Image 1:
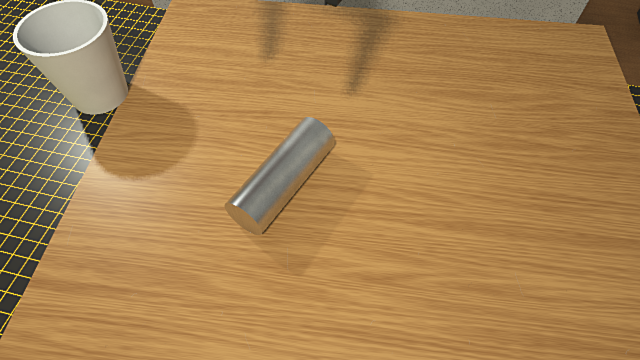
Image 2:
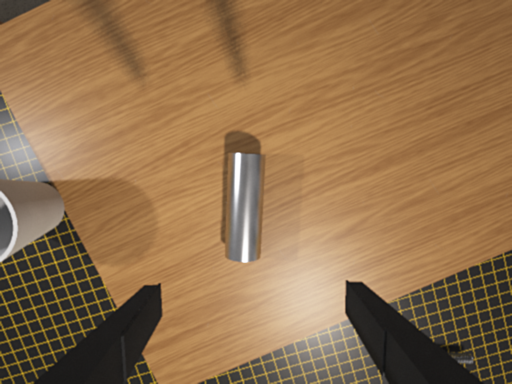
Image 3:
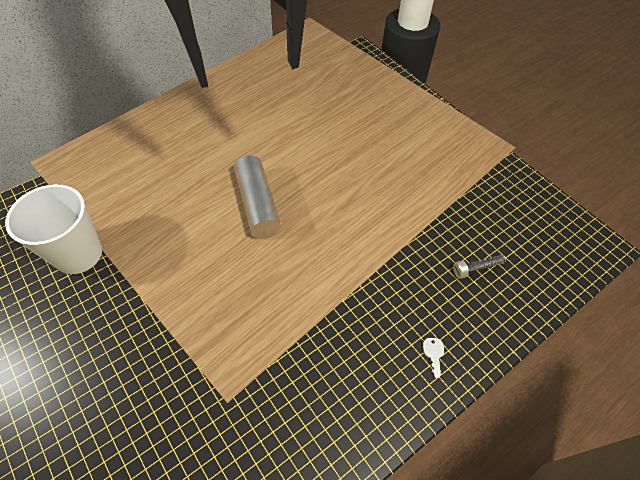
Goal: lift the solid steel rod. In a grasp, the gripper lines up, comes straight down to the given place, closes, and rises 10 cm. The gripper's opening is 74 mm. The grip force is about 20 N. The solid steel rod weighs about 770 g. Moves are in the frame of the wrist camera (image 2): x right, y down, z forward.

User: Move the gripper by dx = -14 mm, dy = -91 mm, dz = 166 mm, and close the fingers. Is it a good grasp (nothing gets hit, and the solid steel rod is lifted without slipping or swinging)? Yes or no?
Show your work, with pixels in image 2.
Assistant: Open fingertips: (201, 141) and (279, 140)
Their height above the table: 18 mm
Way in: clear.
Between the pads: nothing. They close 4 mm to the side of it.
Answer: No

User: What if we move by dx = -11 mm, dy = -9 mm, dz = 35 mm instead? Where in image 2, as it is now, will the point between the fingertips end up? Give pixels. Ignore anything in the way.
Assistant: (232, 256)

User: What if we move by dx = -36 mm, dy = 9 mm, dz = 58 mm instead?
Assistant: (193, 278)

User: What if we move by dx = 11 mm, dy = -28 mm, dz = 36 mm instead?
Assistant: (274, 219)
